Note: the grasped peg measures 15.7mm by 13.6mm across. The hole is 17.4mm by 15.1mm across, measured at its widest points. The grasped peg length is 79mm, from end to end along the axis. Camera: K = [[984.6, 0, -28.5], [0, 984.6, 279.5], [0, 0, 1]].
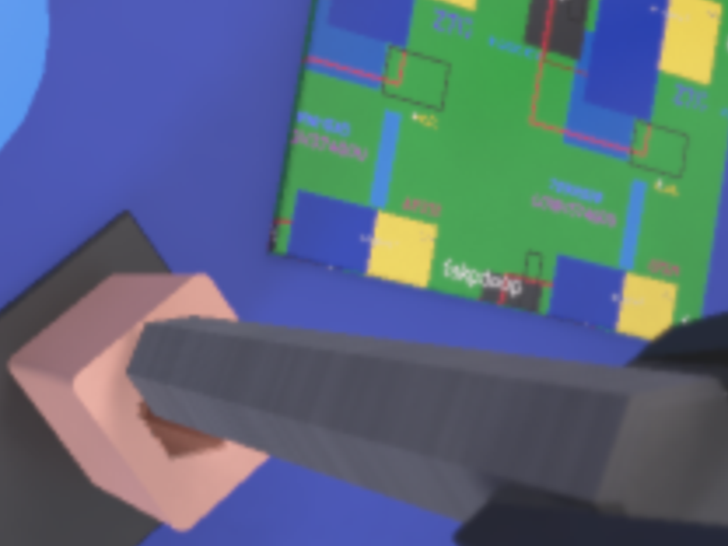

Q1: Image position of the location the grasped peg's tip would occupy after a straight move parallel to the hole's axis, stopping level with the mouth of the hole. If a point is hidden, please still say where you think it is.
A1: [160, 362]
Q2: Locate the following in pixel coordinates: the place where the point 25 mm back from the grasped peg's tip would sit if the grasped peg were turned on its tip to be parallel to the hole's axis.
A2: [263, 382]
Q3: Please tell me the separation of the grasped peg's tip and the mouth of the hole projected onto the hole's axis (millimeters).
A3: 3.4 mm
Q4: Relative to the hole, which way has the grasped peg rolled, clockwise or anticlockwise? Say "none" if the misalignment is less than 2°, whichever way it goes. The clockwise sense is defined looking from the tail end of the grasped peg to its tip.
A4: none
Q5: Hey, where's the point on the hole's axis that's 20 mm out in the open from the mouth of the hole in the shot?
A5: [263, 421]
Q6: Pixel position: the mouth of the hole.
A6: [192, 402]
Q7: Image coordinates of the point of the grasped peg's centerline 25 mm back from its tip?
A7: [266, 386]
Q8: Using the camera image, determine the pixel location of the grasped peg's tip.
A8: [171, 364]
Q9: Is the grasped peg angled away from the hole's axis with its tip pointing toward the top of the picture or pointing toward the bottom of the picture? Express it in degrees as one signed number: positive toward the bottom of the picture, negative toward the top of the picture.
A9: -1
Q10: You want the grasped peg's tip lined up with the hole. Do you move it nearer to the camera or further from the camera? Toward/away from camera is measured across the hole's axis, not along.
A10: Further
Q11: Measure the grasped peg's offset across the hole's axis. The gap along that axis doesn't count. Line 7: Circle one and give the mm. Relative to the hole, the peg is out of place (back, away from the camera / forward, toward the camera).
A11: Forward, toward the camera, 6.5 mm
